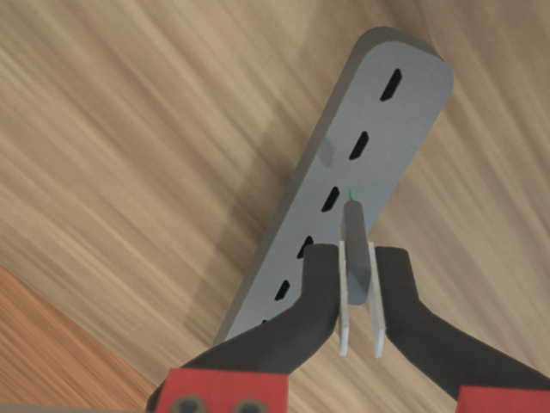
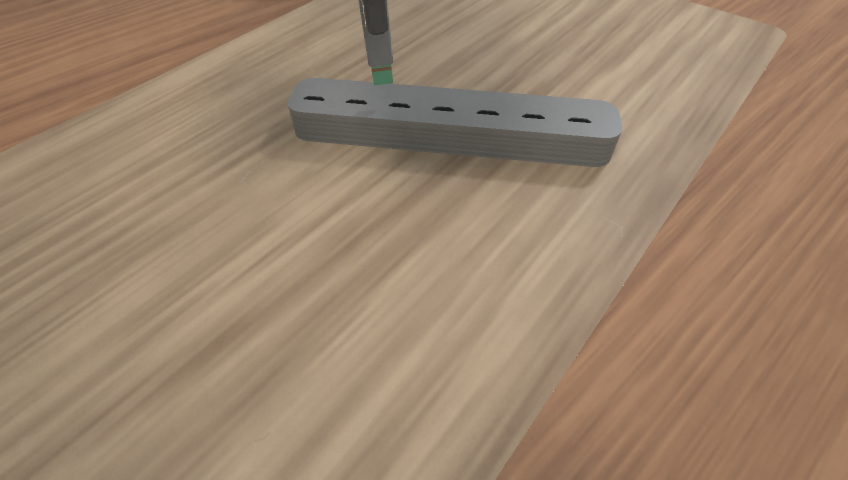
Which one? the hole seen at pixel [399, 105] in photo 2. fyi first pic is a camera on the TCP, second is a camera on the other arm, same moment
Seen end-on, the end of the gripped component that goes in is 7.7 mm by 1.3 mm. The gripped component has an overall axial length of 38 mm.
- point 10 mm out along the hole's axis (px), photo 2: (398, 83)
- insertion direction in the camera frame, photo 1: [0.00, -0.53, 0.85]
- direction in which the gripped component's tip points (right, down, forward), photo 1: [0.08, -0.48, 0.87]
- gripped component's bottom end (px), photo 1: (350, 199)
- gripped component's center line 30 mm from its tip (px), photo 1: (355, 265)

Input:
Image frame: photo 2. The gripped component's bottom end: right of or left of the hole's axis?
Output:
left

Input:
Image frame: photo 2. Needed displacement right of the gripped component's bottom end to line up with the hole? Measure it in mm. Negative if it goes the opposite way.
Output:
+6
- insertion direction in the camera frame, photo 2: [0.00, 0.63, 0.78]
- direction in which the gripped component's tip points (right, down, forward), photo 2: [0.04, 0.56, 0.83]
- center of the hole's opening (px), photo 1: (331, 200)

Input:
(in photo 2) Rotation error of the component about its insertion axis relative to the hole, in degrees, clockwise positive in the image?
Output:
-18

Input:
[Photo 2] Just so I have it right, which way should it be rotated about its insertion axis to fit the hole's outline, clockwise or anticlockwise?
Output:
Clockwise
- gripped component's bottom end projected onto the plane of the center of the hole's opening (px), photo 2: (384, 101)
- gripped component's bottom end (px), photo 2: (383, 83)
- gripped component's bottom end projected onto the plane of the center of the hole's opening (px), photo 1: (346, 183)

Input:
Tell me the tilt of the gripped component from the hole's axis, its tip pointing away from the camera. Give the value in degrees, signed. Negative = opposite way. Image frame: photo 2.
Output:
+5

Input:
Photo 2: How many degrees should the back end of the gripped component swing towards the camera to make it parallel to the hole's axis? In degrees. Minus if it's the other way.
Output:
-5

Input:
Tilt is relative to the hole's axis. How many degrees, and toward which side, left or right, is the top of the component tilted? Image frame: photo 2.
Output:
2 degrees, left

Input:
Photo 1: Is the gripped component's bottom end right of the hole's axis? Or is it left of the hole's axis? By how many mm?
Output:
right, 5 mm

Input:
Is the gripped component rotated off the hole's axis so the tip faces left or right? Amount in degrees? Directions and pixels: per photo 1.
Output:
right, 4°

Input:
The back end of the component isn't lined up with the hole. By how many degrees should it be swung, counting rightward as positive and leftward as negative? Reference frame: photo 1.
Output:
+4°

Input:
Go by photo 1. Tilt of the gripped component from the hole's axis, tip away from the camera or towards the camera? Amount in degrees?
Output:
away, 4°

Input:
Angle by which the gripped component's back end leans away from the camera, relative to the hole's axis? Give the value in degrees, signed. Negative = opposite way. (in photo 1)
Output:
-4
